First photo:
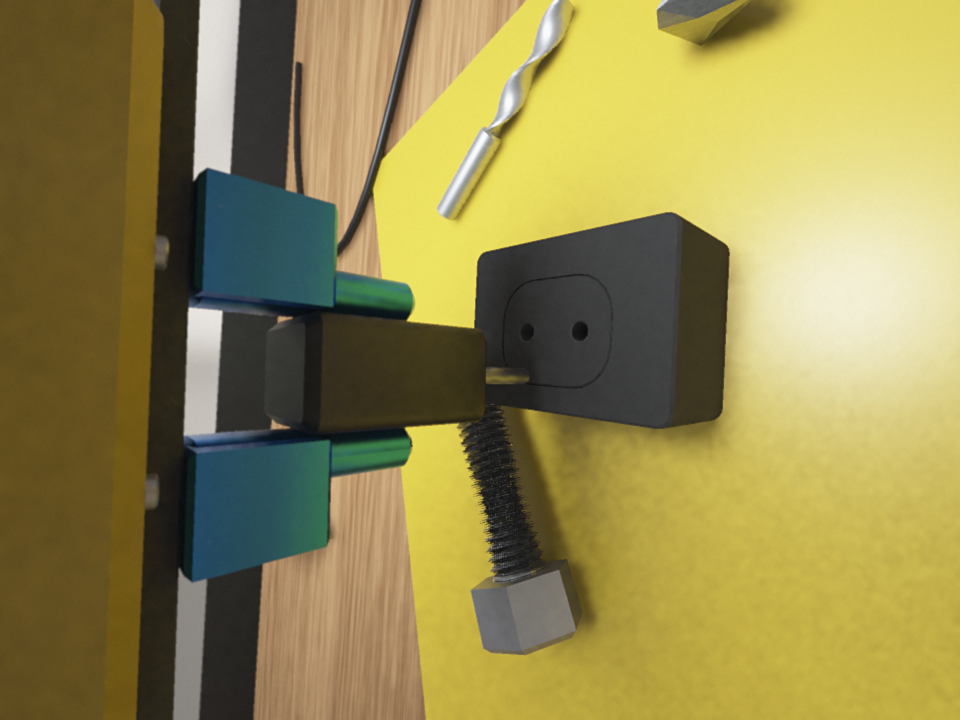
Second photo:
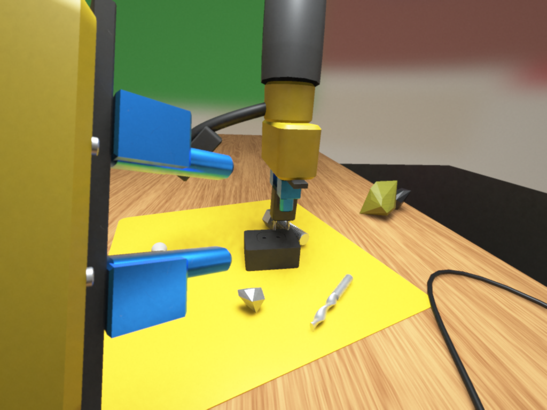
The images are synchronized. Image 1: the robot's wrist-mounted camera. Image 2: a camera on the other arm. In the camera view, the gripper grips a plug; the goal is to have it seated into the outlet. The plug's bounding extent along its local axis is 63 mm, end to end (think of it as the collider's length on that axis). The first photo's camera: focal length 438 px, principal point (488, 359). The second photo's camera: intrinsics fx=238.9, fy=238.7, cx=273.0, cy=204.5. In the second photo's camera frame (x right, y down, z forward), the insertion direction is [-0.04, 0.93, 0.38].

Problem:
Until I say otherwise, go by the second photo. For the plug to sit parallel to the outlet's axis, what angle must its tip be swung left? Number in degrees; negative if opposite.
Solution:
-2.4
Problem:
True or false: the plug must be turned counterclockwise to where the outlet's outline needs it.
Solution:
False
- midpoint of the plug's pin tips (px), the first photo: (502, 375)
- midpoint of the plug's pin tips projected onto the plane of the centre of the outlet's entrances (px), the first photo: (510, 375)
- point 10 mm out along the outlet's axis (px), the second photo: (271, 230)
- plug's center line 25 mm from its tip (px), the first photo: (434, 374)
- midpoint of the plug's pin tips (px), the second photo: (280, 229)
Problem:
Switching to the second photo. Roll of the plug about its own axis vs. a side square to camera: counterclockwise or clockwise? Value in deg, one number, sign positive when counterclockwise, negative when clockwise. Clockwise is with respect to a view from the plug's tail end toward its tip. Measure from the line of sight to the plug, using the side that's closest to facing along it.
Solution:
16.3
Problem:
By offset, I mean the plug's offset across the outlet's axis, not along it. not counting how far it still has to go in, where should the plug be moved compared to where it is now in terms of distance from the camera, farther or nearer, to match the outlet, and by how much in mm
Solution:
nearer, 16.1 mm
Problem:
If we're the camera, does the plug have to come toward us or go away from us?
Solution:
toward us
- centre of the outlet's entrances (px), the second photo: (271, 237)
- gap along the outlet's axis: 3.5 mm
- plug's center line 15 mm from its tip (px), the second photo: (281, 220)
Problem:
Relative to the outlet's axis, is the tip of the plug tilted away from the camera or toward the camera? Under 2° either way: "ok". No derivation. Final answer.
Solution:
ok
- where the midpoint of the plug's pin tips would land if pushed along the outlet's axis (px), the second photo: (280, 231)
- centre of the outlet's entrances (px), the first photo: (551, 331)
